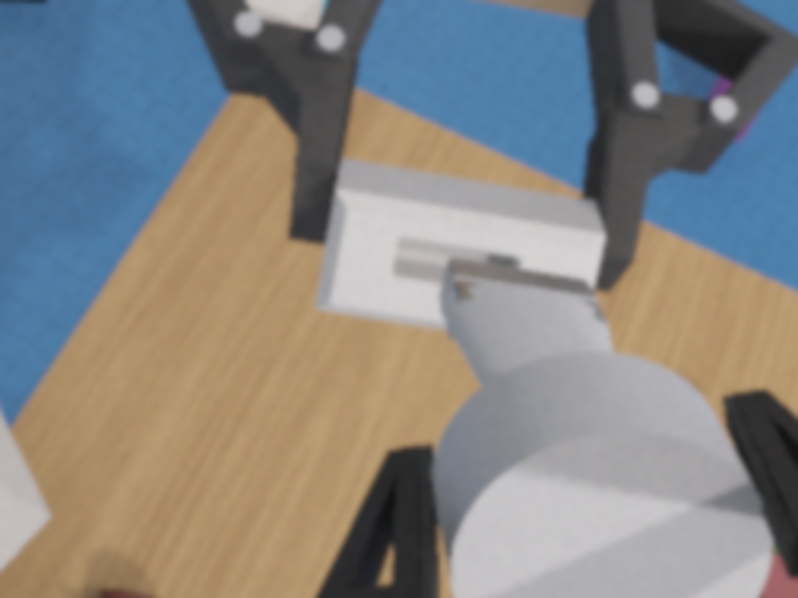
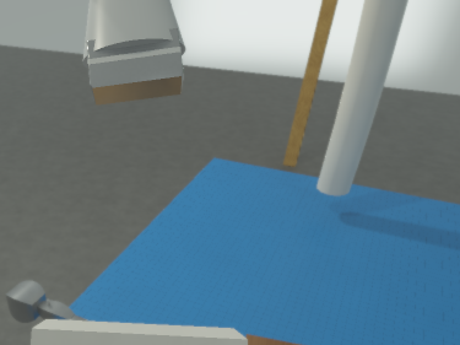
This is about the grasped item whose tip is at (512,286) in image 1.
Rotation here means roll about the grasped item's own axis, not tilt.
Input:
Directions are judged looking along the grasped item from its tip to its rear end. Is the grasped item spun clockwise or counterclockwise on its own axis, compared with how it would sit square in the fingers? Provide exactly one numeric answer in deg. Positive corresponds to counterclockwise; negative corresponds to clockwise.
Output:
23
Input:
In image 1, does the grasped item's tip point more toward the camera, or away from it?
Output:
away
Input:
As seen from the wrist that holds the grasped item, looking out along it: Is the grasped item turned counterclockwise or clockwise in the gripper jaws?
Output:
clockwise
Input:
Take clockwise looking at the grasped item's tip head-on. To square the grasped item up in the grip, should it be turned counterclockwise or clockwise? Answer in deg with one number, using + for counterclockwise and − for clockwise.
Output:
-23
